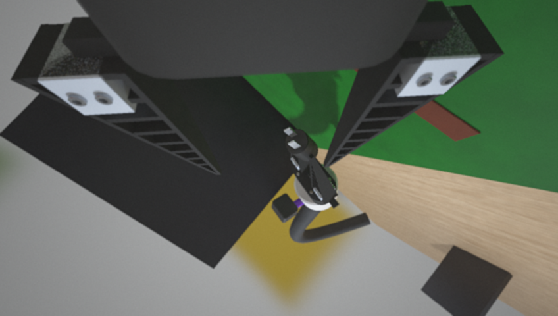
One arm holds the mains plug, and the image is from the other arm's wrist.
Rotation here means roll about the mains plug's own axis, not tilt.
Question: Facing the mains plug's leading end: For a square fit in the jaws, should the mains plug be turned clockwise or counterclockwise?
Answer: Counterclockwise
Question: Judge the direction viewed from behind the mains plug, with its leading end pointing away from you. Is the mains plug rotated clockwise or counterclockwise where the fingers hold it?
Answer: Counterclockwise
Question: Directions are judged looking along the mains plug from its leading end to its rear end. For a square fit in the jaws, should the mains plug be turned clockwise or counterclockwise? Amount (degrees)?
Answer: 18.9° counterclockwise
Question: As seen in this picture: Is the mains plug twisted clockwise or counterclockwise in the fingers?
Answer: Clockwise
